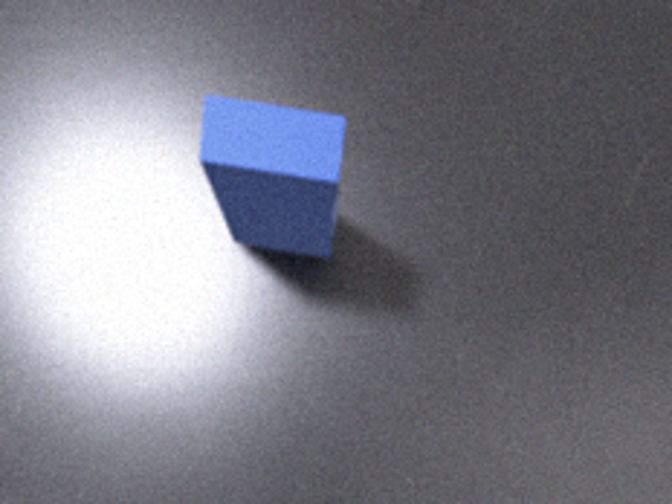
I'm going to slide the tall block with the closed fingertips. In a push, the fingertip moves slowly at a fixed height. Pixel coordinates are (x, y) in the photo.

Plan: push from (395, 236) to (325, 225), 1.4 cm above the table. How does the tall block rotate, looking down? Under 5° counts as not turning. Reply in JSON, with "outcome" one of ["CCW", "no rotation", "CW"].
{"outcome": "no rotation"}
